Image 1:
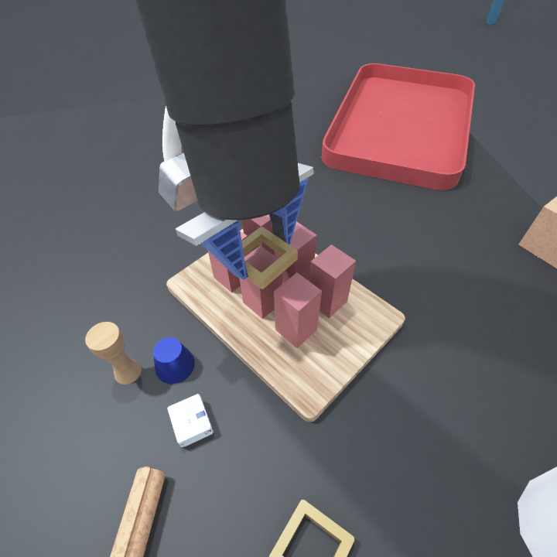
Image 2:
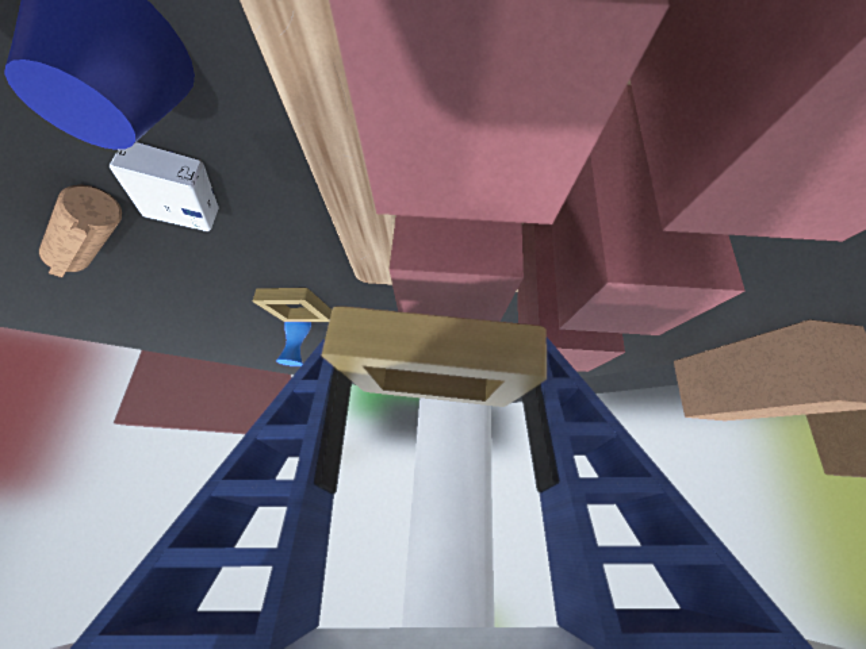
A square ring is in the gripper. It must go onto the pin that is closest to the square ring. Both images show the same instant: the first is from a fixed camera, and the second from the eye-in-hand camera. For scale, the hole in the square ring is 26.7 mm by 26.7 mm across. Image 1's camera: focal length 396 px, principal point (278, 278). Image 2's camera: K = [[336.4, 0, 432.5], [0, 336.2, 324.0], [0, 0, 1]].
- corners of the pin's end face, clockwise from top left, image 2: (388, 269), (523, 277), (497, 325), (400, 319)
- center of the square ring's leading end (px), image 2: (437, 347)
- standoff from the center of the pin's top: 8.9 mm
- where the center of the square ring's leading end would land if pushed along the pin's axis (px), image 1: (262, 268)

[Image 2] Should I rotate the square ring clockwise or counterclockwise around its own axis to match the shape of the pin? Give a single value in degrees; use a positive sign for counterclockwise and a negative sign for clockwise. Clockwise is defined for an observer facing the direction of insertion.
-1

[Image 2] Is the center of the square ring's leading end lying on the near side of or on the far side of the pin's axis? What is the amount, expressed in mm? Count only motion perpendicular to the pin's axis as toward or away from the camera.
far side, 6.2 mm

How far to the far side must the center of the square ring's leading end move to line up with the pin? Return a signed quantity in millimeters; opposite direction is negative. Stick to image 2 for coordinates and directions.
-6.2
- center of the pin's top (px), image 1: (259, 262)
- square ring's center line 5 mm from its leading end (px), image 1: (261, 256)
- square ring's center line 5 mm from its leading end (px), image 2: (435, 368)
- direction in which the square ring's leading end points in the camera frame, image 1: [0.04, 0.60, 0.80]

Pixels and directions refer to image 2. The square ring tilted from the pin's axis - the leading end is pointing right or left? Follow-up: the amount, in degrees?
right, 3°

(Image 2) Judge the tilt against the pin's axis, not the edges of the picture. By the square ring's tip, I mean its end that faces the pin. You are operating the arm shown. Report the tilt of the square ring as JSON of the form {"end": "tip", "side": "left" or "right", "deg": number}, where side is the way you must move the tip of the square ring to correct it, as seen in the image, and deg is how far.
{"end": "tip", "side": "left", "deg": 3}
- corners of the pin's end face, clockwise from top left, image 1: (237, 262), (260, 245), (282, 261), (259, 279)
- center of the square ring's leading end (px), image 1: (262, 260)
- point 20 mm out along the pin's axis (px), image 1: (258, 244)

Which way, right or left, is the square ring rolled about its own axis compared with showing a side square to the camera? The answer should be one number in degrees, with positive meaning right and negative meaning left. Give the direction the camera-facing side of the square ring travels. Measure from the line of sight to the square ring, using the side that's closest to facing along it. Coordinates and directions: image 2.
-2
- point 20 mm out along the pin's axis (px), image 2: (447, 391)
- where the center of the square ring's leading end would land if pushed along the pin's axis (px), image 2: (439, 311)
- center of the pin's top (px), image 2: (451, 301)
